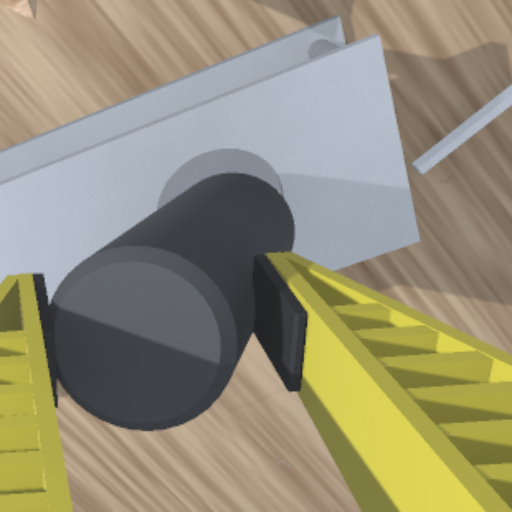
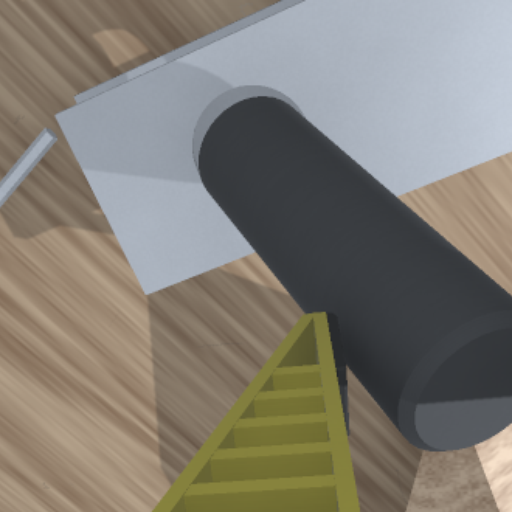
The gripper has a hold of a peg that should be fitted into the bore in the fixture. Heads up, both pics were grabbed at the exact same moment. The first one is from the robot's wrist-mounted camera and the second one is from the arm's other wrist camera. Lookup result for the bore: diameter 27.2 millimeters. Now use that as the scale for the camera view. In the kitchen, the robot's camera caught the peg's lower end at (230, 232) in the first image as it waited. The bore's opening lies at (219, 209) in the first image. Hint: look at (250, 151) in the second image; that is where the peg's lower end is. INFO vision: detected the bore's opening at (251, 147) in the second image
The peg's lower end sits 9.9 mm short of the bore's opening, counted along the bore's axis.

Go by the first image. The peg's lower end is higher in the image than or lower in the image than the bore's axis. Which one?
Lower

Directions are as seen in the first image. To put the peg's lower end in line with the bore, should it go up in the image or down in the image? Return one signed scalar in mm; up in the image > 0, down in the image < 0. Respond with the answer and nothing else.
+1

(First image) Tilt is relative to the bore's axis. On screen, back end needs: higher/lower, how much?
Lower, 10°

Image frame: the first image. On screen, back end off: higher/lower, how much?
Higher, 10°

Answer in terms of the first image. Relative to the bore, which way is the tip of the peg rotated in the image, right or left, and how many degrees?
Right, 23 degrees

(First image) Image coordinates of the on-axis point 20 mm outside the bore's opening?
(243, 244)

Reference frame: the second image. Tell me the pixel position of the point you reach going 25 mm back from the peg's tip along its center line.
(299, 202)

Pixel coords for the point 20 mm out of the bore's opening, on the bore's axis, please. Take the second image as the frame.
(250, 170)

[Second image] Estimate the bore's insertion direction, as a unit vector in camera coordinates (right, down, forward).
[0.04, -0.48, 0.88]

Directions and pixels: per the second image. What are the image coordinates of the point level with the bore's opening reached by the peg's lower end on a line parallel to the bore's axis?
(251, 140)

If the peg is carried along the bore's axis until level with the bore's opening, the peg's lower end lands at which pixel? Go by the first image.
(219, 215)
